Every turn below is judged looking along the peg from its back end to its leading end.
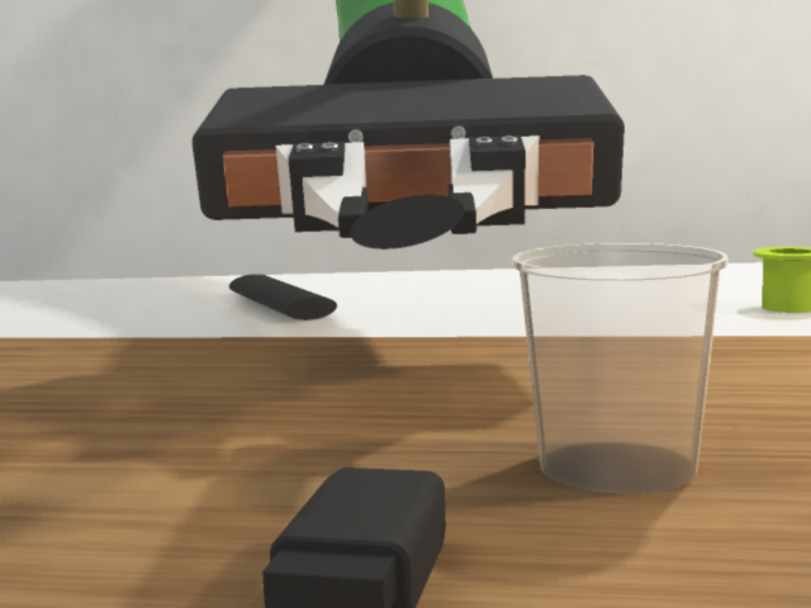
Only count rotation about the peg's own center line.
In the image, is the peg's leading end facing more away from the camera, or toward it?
Toward
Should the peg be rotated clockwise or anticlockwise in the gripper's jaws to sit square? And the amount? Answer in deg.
11° anticlockwise
